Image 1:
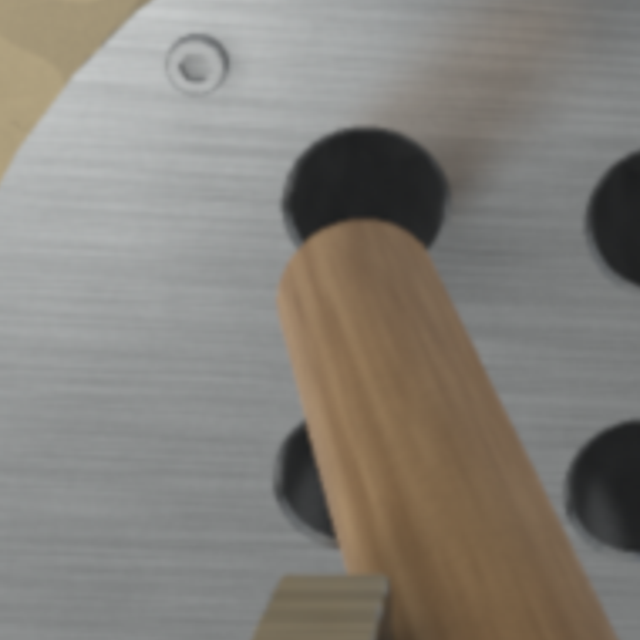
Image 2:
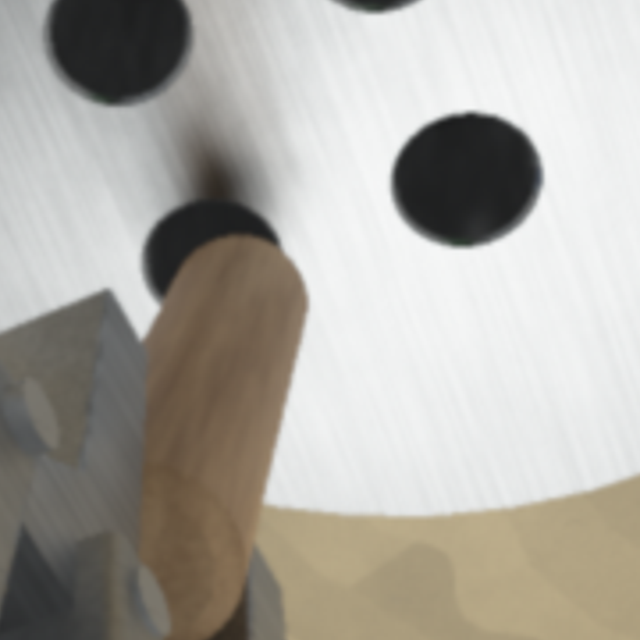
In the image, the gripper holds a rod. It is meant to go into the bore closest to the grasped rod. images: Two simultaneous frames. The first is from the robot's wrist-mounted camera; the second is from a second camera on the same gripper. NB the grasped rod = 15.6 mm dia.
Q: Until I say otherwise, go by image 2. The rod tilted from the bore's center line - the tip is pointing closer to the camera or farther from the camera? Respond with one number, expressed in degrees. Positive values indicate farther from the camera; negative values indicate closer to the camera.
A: 12
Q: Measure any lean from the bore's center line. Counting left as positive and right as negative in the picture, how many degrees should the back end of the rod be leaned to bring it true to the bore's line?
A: -5°
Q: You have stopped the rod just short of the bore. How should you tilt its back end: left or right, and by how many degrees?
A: Right, 5°
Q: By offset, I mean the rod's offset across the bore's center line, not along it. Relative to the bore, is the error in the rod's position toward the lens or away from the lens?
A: Toward the lens
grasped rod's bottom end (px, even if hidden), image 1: (355, 287)
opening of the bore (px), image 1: (367, 206)
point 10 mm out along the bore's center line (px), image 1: (358, 242)
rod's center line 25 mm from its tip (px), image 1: (398, 402)
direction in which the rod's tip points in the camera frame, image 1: [-0.29, -0.26, 0.92]
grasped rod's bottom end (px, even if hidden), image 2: (241, 298)
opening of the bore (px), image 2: (212, 264)
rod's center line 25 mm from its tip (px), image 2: (220, 354)
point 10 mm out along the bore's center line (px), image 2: (211, 300)
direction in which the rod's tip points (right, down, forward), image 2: [0.26, -0.23, 0.94]
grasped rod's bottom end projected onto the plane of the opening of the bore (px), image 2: (241, 253)
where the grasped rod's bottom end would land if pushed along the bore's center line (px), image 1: (366, 241)
